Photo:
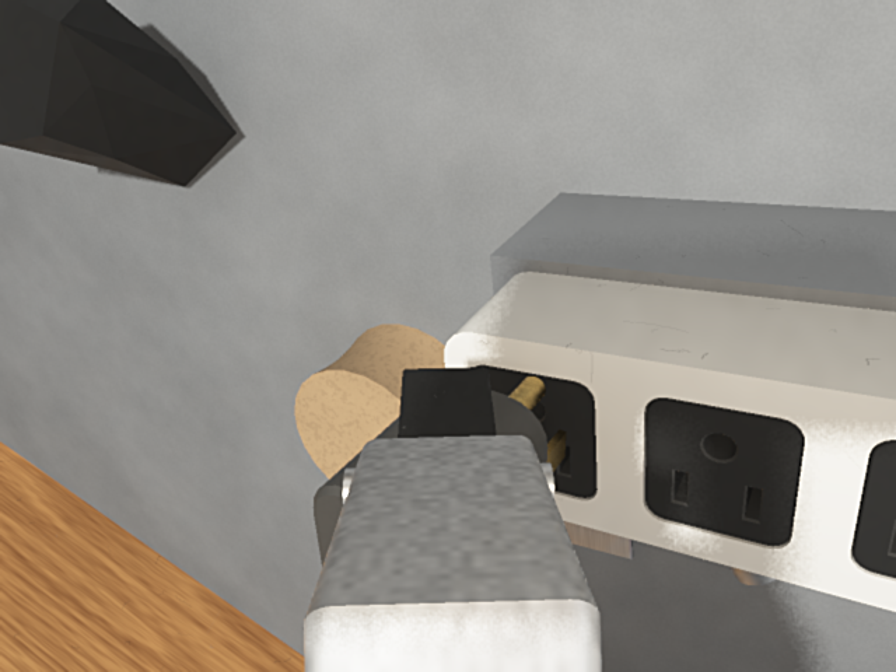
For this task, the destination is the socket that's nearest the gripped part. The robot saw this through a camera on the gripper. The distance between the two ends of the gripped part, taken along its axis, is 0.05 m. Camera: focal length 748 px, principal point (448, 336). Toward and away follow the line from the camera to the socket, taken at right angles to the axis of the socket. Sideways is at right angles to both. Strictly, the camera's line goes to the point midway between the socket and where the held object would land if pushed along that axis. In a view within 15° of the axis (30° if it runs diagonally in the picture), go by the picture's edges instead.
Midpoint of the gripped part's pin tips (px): (534, 410)
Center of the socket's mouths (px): (532, 433)
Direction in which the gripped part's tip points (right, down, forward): [0.54, -0.45, 0.71]
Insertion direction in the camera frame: [0.48, -0.47, 0.74]
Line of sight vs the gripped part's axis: 44 degrees
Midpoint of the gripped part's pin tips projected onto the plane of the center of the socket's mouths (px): (538, 405)
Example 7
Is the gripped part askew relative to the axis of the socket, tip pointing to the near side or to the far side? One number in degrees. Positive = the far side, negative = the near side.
-2
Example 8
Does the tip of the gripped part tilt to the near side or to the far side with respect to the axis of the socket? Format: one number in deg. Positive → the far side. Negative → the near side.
-2
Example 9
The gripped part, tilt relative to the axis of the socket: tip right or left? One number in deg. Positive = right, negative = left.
+4
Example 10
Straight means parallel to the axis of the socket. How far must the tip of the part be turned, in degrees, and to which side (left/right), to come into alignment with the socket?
4 degrees, left
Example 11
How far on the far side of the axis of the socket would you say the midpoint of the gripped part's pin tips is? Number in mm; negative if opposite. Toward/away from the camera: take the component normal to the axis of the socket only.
-7.1
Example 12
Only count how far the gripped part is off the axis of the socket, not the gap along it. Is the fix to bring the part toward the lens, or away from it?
Away from the lens, 7.1 mm.
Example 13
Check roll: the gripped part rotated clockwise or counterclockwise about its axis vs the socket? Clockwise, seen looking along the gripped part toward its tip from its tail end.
Clockwise
